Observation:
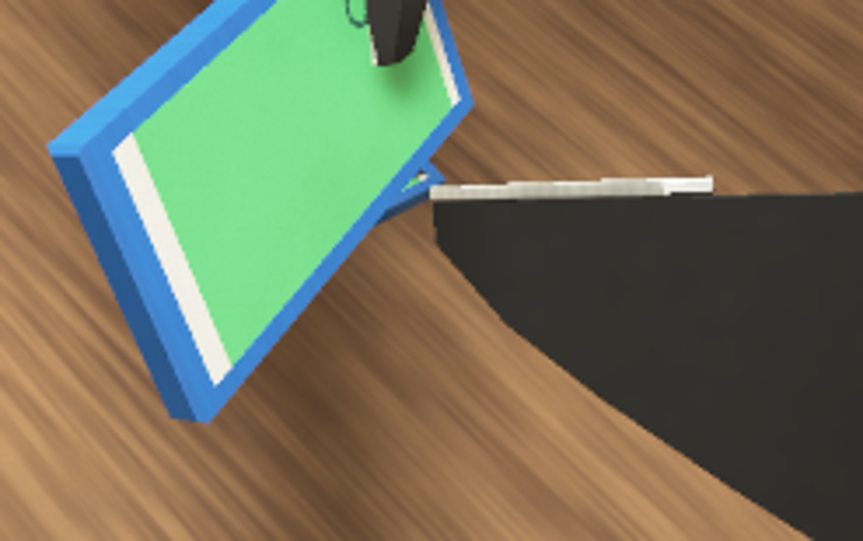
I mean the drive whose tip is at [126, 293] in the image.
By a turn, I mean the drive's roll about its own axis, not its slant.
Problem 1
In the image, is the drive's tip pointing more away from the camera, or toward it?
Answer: toward
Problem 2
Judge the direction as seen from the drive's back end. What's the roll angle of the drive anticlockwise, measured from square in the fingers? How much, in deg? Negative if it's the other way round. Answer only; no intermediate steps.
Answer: +2
